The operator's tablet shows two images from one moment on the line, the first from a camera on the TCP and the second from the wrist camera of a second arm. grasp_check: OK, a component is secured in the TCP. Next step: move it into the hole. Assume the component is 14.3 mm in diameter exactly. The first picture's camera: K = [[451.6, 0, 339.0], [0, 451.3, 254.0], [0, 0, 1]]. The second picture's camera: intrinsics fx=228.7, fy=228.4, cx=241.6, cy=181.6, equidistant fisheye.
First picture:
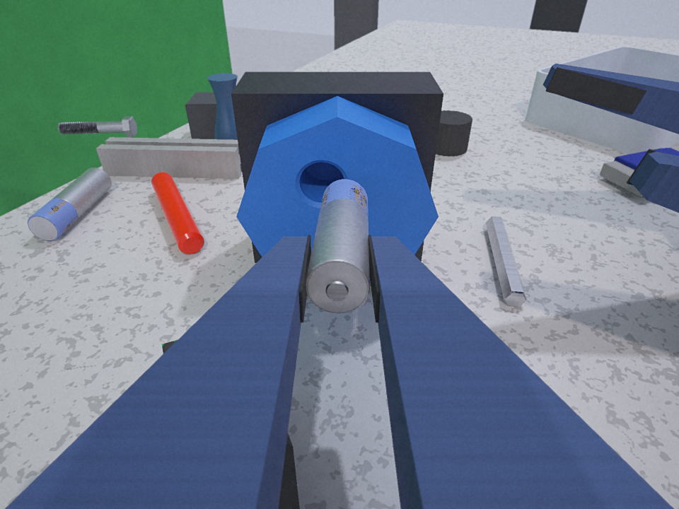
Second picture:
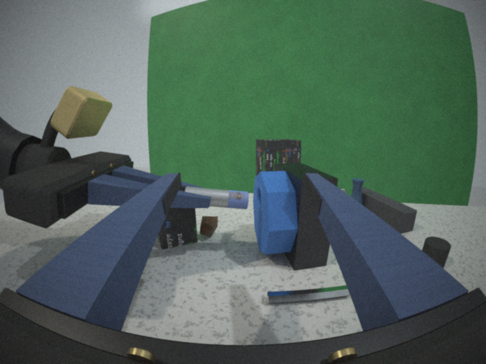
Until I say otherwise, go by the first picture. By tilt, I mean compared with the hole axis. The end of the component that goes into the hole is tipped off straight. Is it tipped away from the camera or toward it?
away
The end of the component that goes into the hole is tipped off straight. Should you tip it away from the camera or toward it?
toward
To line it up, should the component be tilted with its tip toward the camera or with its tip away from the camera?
Tilt it 6° with its tip toward the camera.
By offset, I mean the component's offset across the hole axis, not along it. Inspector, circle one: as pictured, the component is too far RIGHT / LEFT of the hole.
Right
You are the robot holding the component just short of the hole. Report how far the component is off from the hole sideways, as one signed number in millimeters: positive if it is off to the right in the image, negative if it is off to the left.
+7.6 mm
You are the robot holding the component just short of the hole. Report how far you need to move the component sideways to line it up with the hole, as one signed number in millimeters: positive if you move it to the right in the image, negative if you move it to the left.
-7.6 mm
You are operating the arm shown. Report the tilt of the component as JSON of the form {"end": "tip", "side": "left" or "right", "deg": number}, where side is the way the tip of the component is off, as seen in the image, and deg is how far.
{"end": "tip", "side": "right", "deg": 3}
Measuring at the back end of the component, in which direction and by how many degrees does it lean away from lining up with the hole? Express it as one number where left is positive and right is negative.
+3°
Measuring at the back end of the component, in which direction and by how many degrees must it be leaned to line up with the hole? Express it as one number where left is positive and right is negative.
-3°
